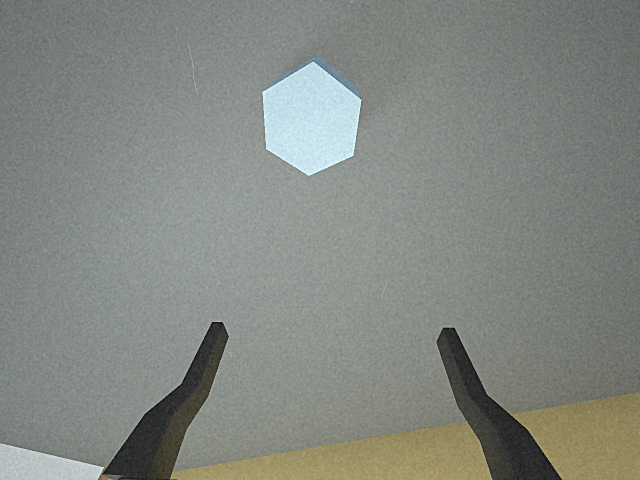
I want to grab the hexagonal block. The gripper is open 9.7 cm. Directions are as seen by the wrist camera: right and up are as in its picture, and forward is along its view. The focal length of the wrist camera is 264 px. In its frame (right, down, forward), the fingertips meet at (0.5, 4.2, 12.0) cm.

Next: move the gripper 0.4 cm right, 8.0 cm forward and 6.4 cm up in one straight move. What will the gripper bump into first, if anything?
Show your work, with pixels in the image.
Path of the gripper's tip: (330, 332) to (332, 211)
Height above the table: 12.3 cm to 2.0 cm
Nothing is in the way.
Answer: Nothing

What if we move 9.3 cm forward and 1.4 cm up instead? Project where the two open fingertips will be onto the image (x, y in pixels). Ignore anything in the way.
(266, 273) and (386, 275)

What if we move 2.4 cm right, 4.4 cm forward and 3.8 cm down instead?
(288, 366) and (445, 371)
